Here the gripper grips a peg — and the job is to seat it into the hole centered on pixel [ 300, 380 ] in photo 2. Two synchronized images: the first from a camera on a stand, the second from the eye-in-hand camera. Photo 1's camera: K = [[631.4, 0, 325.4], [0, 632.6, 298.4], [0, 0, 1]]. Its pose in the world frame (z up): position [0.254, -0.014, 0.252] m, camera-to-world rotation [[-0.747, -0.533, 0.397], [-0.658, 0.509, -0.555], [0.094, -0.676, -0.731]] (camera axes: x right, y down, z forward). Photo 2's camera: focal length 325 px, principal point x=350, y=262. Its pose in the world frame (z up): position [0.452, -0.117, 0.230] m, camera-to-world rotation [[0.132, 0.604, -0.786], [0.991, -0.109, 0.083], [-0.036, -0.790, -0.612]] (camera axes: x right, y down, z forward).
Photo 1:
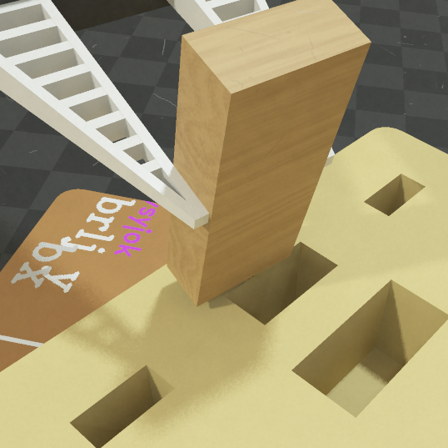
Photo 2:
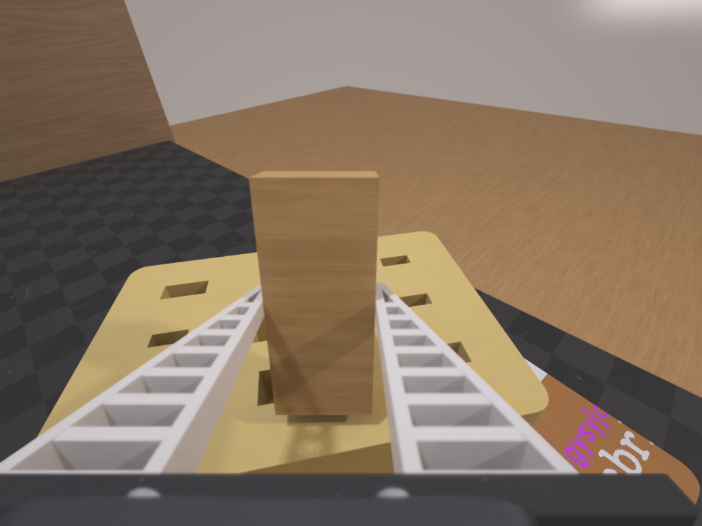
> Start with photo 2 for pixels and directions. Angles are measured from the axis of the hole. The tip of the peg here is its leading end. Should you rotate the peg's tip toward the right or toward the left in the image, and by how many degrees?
Toward the right, 6°
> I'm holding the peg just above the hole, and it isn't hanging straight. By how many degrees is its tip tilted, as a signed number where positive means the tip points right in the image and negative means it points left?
-6°
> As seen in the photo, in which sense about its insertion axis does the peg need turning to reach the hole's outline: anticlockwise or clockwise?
anticlockwise
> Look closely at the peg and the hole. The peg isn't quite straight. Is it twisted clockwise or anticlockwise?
clockwise
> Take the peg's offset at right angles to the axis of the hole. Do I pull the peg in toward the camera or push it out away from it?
Push it out away from the camera, 17 mm.
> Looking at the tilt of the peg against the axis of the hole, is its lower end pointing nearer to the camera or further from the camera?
nearer
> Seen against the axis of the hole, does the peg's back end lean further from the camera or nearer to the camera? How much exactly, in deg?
15° further
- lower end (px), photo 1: x=230, y=260
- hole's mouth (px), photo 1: x=283, y=280
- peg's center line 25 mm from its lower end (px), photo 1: x=239, y=220
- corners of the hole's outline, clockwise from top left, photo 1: x=225, y=297, x=300, y=241, x=338, y=265, x=264, y=325
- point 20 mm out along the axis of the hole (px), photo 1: x=286, y=239
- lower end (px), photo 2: x=325, y=398
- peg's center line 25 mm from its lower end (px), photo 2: x=323, y=351
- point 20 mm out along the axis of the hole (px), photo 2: x=294, y=355
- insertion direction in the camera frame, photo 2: [0.04, 0.79, 0.61]
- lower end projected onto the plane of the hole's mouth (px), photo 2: x=326, y=406
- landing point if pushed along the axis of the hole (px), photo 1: x=230, y=274
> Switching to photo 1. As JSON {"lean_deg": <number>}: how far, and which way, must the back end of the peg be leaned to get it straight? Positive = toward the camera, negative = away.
{"lean_deg": -14}
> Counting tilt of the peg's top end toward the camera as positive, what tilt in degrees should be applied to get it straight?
-14°
